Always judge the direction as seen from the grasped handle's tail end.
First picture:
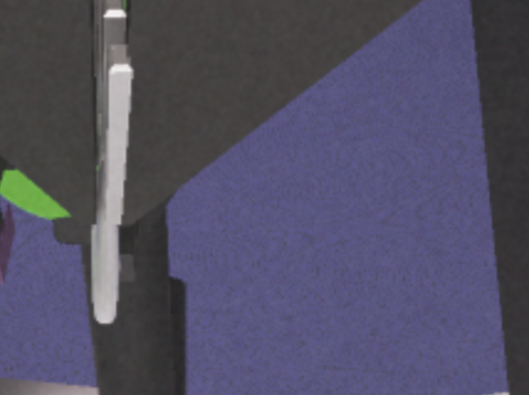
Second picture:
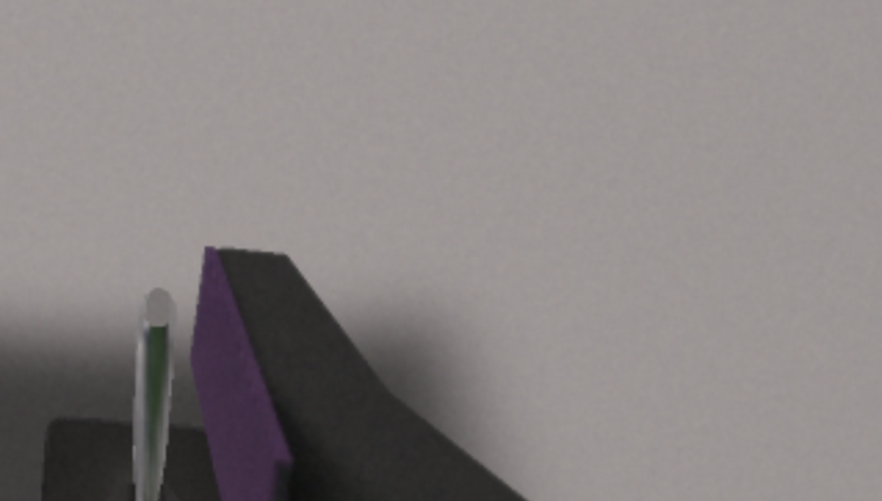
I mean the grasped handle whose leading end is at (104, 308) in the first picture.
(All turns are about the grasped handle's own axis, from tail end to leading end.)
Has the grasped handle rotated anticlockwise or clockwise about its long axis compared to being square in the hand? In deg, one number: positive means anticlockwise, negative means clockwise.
6

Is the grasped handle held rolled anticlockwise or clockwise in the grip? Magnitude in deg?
anticlockwise, 6°

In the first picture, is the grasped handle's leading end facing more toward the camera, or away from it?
away
